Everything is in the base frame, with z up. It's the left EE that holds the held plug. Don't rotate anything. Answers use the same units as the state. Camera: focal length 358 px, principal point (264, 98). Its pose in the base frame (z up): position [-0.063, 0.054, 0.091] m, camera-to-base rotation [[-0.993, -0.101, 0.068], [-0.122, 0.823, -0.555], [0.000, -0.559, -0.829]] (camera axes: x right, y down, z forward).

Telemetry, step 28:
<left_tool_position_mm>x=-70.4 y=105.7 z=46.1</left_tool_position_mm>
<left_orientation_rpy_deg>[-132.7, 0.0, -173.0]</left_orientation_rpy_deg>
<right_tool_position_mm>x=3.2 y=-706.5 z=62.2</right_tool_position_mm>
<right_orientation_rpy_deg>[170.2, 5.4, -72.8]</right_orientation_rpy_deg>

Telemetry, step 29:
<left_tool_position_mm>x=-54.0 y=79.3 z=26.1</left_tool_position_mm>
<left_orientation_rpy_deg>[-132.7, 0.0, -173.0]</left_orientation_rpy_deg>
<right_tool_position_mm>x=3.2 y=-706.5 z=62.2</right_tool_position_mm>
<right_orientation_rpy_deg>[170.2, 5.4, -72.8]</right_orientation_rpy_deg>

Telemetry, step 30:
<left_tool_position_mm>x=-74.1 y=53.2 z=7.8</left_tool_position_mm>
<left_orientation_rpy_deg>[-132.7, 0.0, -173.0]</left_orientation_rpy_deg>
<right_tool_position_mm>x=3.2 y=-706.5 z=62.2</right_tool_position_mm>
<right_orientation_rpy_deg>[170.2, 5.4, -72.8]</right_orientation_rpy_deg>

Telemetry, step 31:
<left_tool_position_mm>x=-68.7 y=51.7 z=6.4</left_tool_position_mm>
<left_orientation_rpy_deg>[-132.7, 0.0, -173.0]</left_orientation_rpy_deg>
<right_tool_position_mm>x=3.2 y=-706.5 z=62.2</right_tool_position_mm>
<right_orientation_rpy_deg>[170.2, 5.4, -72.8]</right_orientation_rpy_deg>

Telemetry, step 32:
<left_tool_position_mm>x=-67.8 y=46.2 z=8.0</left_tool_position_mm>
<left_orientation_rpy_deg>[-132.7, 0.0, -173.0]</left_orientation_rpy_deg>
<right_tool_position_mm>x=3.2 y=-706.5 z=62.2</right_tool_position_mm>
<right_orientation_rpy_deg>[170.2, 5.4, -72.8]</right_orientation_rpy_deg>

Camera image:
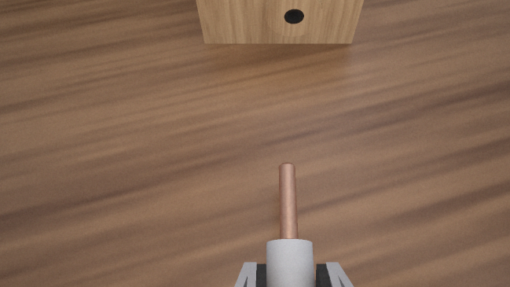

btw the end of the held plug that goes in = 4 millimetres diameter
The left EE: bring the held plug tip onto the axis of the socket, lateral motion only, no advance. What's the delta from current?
x=-3.3 y=-0.4 z=6.2
